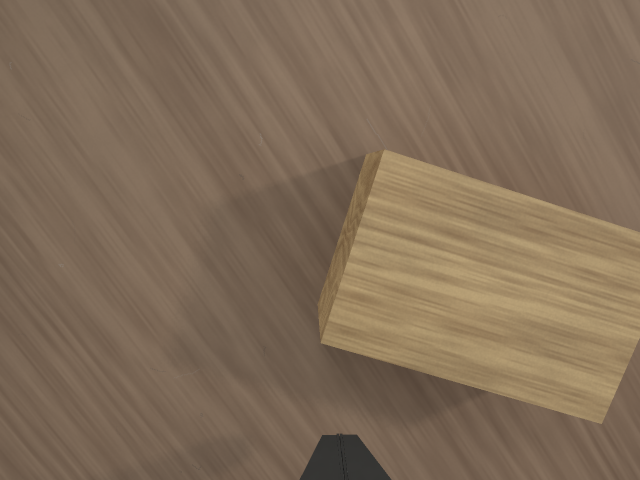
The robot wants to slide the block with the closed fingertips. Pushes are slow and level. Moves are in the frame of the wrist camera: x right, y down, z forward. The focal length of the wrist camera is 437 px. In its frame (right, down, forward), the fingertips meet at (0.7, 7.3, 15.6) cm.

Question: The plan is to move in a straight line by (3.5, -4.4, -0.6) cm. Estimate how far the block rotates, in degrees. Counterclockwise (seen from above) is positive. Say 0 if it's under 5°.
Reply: 0

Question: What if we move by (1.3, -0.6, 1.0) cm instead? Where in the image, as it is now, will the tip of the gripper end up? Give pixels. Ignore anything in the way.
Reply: (373, 418)

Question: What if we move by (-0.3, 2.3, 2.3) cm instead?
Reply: (328, 475)
